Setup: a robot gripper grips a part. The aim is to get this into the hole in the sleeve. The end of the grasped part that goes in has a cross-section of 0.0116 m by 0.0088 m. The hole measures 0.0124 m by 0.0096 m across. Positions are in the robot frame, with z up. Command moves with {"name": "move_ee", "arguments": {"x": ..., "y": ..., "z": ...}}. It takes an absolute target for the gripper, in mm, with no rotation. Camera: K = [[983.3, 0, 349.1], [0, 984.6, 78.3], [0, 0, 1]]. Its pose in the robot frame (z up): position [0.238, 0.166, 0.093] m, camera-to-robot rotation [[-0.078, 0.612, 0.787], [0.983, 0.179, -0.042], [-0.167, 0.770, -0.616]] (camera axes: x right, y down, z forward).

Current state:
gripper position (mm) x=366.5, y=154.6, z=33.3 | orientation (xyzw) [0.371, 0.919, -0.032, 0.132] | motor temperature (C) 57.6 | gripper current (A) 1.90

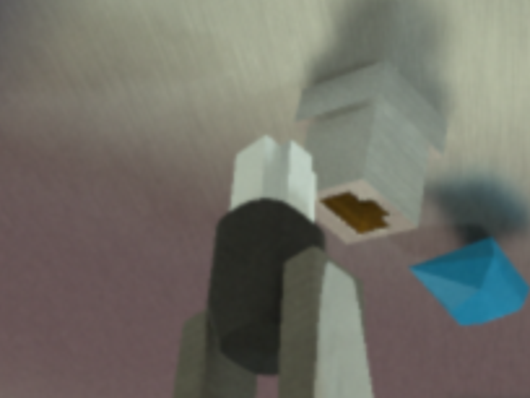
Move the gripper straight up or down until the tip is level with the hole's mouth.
{"name": "move_ee", "arguments": {"x": 366.5, "y": 154.6, "z": 30.0}}
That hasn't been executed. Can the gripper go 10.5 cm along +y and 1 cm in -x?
{"name": "move_ee", "arguments": {"x": 356.5, "y": 259.6, "z": 33.3}}
